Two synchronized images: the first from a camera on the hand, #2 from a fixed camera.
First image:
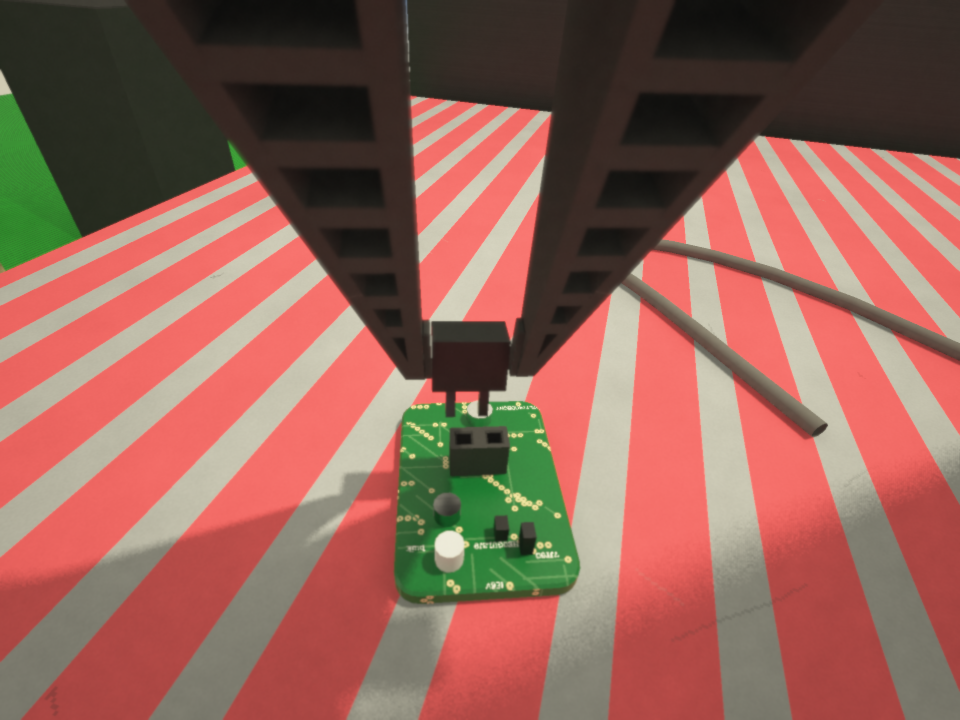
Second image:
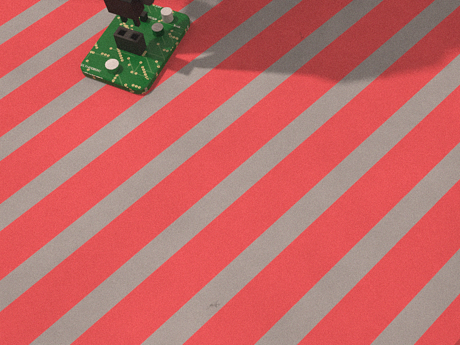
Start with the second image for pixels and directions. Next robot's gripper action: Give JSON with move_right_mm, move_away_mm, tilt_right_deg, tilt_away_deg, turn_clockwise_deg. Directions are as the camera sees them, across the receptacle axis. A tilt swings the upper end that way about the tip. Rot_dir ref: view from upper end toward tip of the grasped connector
{"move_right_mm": -3.3, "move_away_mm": 1.8, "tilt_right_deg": 4, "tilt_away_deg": 3, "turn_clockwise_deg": 0}
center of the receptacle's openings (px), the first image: (479, 437)
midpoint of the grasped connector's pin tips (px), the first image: (466, 413)
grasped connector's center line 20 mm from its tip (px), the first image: (469, 344)
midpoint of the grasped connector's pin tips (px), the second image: (131, 22)
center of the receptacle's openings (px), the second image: (128, 34)
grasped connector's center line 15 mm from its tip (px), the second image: (124, 3)
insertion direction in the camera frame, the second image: [0.05, 0.51, 0.86]
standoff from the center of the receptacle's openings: 9.4 mm
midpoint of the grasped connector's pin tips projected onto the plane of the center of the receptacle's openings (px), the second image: (134, 35)
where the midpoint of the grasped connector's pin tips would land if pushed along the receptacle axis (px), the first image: (465, 439)

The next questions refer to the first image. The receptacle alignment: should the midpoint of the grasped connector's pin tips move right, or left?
right
